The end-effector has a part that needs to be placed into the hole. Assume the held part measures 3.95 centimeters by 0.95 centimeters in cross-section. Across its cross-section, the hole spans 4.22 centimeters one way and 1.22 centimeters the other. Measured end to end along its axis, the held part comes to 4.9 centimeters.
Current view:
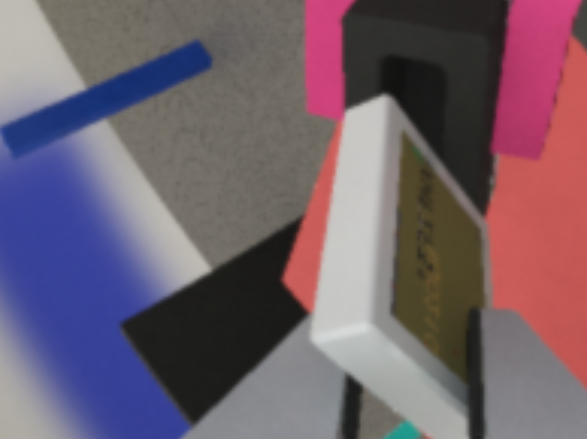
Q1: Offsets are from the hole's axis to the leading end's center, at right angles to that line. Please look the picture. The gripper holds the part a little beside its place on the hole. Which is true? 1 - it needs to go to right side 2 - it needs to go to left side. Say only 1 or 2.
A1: 2
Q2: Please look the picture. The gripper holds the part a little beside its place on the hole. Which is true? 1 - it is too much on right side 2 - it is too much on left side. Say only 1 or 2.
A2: 1
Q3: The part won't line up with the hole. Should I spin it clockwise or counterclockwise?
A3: Spin it 30° clockwise.
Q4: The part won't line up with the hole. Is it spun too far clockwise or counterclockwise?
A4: It's spun 30° too far counterclockwise.
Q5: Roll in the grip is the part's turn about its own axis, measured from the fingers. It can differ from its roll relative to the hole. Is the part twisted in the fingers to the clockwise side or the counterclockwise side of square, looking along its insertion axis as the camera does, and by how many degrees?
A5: the counterclockwise side, 30 degrees
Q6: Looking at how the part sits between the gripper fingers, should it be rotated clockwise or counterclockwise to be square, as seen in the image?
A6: Clockwise
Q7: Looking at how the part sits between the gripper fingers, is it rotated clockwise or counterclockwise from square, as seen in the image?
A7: Counterclockwise
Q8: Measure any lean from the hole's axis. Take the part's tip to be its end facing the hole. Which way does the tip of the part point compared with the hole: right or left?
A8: Left
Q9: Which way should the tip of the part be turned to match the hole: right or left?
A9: Right
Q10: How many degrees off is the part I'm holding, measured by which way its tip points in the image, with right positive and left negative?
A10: -16°
